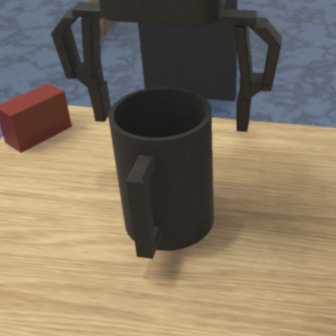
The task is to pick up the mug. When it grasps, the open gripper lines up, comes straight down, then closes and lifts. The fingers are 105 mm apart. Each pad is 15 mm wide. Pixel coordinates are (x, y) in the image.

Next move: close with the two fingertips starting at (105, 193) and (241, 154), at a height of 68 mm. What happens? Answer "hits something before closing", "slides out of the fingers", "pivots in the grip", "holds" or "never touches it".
holds
